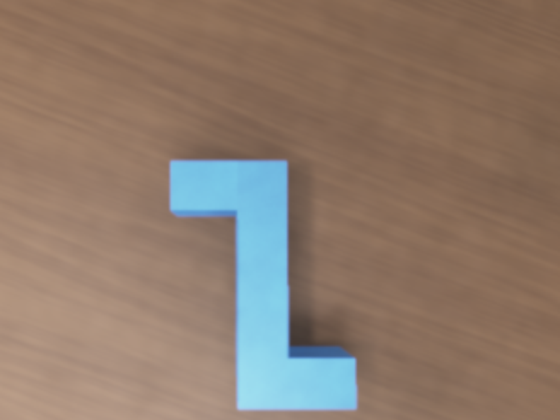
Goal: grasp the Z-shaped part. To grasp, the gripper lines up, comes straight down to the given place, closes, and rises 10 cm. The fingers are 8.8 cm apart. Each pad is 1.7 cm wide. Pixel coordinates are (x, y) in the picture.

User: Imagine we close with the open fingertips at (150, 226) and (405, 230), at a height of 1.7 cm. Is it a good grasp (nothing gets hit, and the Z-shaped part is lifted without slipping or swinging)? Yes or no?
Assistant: Yes
